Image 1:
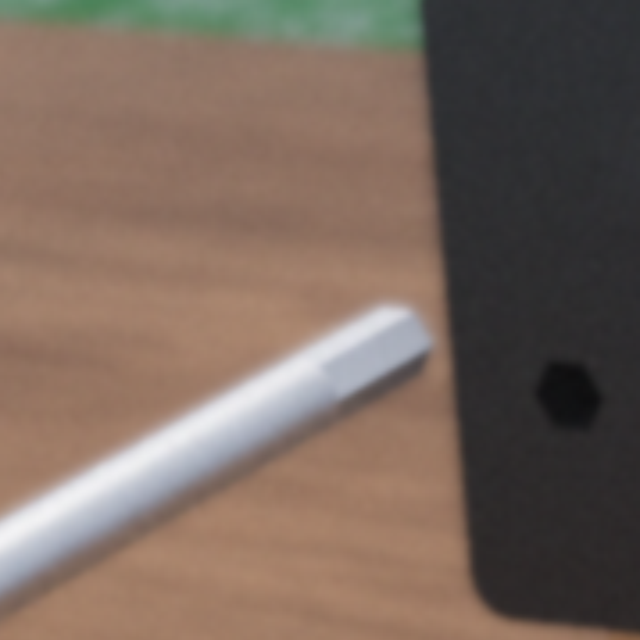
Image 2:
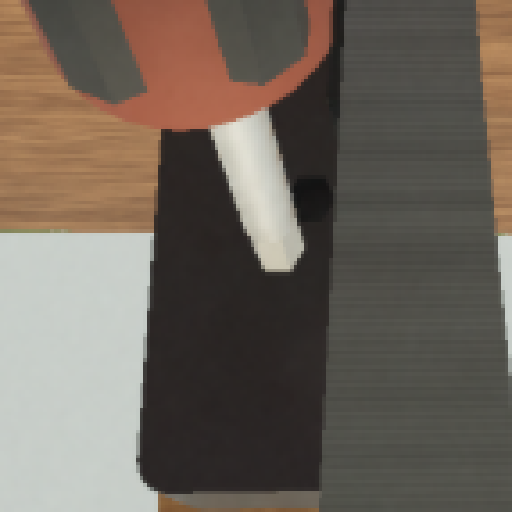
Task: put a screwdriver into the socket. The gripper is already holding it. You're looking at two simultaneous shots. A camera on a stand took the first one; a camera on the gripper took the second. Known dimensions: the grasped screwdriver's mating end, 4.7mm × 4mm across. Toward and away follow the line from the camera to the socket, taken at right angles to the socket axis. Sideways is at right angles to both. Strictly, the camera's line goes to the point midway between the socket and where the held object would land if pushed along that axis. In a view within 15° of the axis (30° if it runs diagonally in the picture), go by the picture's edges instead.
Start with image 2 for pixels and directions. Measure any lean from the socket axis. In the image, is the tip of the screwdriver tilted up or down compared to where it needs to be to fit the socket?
down
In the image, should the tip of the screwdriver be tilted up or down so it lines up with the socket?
up
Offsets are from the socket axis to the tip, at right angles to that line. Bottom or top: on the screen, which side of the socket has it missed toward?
bottom
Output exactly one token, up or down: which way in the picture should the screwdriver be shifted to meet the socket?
up
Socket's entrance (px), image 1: (568, 396)
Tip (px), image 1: (405, 339)
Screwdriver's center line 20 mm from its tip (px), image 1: (200, 457)
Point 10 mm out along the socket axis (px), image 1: (487, 437)
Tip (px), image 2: (279, 249)
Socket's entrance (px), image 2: (310, 199)
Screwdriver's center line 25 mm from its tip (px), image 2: (252, 163)
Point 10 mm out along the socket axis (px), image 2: (296, 177)
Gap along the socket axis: 18.1 mm
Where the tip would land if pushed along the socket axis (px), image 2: (306, 283)
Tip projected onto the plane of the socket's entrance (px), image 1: (559, 269)
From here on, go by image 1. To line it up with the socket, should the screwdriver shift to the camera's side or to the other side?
the other side
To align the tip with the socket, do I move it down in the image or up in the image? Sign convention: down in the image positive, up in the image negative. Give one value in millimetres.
+7.5
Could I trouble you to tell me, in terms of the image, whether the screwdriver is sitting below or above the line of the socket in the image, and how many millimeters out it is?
Above, 7.5 mm
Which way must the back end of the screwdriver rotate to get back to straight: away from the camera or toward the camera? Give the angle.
Toward the camera, 5°
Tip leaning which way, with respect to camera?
Toward the camera.
